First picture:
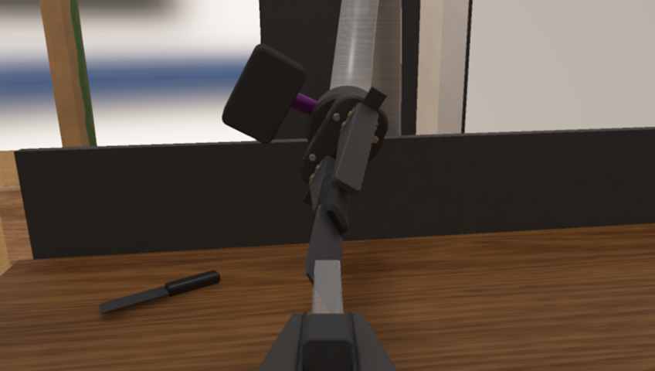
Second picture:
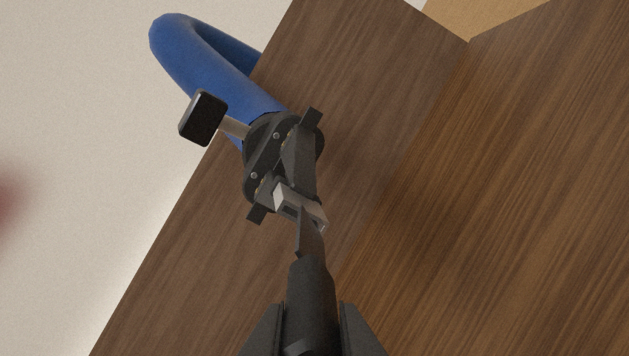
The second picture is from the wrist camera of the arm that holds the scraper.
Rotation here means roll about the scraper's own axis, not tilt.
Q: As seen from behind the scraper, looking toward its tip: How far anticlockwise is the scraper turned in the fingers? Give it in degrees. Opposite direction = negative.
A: +30
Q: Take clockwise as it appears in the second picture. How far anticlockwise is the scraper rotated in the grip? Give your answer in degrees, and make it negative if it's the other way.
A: +30
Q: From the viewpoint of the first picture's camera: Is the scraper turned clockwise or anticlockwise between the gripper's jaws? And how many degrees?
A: 30° clockwise
